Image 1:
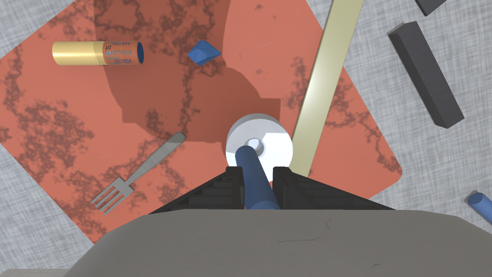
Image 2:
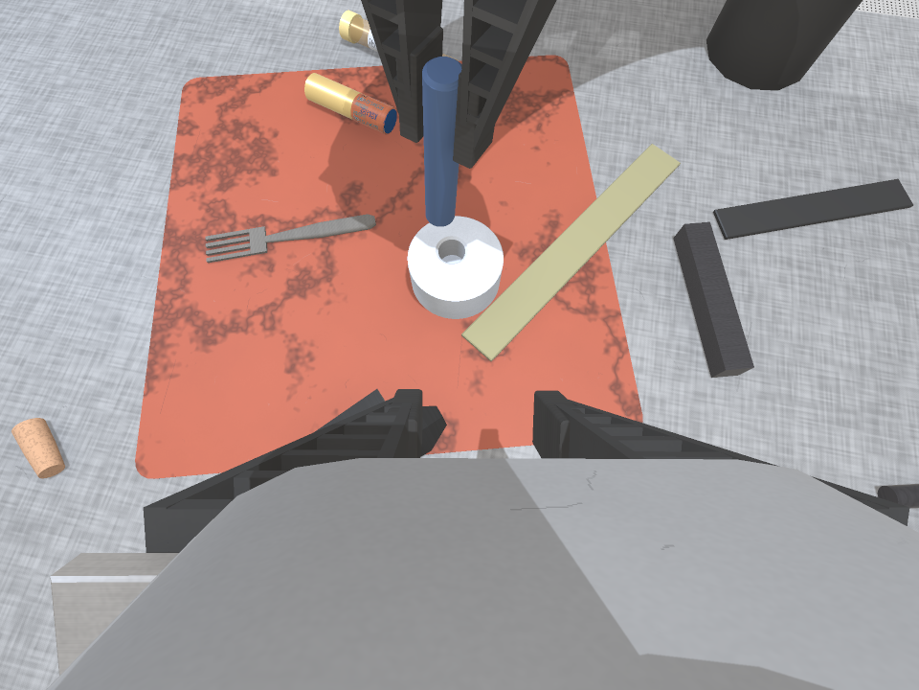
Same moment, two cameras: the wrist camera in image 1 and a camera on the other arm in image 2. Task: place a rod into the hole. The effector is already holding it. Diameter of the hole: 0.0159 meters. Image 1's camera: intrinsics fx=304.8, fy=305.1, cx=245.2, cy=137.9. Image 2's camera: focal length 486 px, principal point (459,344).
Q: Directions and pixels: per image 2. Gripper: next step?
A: Swing the rod's tail end 3° left, pivoting on its tip. Shift the rod 6 mm right and 7 mm closer to the camera. Then push it straight in.
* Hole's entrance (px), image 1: (254,148)
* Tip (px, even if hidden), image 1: (245,155)
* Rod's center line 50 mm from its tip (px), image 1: (253,181)
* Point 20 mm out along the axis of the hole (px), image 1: (256,156)
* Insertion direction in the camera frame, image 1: [-0.04, -0.25, 0.97]
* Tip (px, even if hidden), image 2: (440,215)
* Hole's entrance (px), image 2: (451,250)
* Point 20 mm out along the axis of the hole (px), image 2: (451,231)
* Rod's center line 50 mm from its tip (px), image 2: (441,152)
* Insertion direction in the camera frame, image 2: [0.00, 0.33, 0.95]
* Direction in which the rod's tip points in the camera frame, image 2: [-0.05, 0.30, 0.95]
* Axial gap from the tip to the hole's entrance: 25 mm
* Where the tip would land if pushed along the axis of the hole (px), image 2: (441,240)
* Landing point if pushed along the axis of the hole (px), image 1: (244,145)

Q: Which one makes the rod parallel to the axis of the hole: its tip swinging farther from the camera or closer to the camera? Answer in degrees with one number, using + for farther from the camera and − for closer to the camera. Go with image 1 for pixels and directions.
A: 1

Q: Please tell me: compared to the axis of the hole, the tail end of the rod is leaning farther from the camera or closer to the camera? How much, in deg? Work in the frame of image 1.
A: Farther, 1°
